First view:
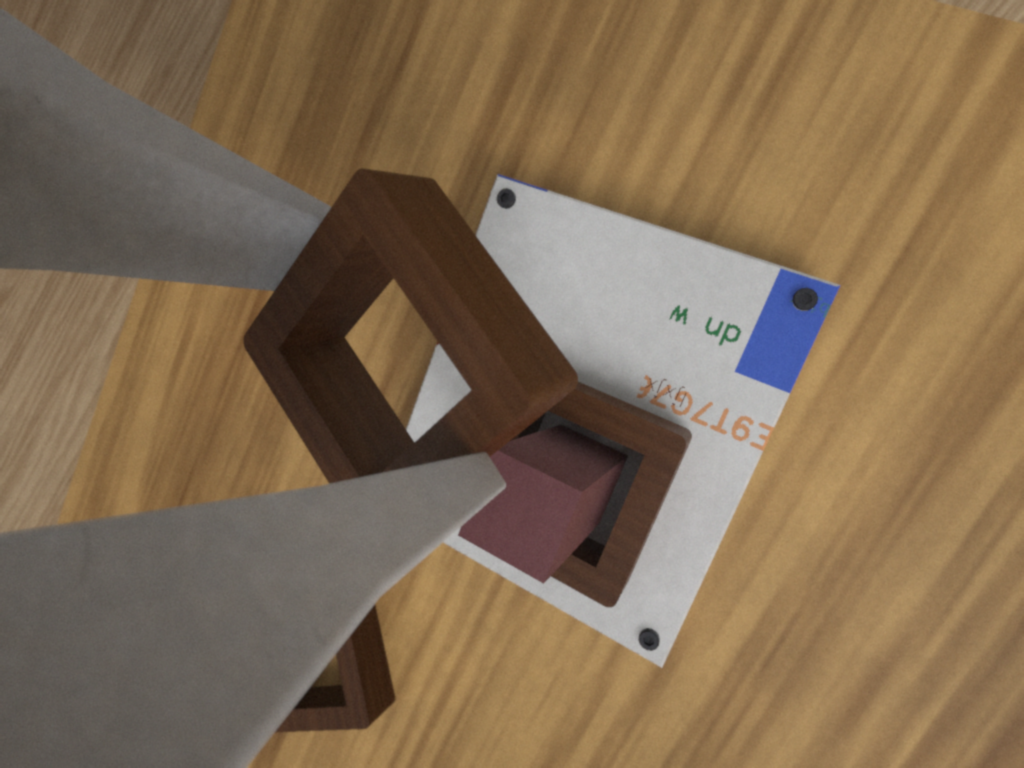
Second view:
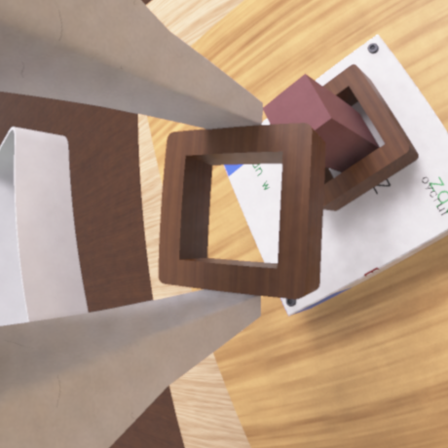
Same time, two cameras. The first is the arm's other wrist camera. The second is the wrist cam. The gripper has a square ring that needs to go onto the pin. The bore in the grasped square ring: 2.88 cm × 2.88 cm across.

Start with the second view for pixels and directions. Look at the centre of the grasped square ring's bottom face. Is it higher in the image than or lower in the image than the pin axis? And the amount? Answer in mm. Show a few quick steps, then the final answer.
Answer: Leading end at (251, 212), pin at (294, 112)
Gap along the axis ≈ 9.8 mm
Pushed straight on, it lands at (270, 214)
Its miss has a component of 104.8 px down in the image
Scale that way ≈ 3.17 px/mm
Offset = 104.8 / 3.17 = 33.1 mm
Answer: 33.1 mm lower
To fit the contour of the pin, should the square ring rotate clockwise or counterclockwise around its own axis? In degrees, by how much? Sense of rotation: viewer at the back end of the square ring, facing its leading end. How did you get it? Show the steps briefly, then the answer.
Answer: Across its leading end, its midline runs from (248, 285) to (256, 140)
Matched to the pin, that would run from (284, 278) to (223, 152)
So it's rolled about 31° clockwise
Answer: 31 degrees counterclockwise
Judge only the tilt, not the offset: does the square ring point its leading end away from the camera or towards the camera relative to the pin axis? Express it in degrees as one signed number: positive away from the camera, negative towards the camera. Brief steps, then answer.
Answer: If it were straight, the square ring would be seen about 38° from end-on
It's seen about 24° from end-on
Its back end leans 38 - 24 = 14° towards the camera, so its leading end points away from the camera
Answer: 14
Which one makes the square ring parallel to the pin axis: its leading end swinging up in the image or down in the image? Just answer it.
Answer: up
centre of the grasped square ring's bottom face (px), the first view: (427, 352)
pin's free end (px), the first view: (517, 514)
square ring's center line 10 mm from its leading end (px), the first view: (389, 361)
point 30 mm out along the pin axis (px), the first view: (443, 563)
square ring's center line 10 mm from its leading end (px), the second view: (237, 209)
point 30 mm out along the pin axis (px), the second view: (233, 81)
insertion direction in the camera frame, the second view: [0.48, 0.04, 0.88]
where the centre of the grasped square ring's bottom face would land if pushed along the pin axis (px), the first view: (451, 353)
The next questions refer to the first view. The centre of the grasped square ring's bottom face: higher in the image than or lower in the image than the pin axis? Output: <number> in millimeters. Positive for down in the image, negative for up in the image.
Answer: -32.8
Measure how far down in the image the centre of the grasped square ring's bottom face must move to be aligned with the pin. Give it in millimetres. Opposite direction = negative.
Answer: 32.8
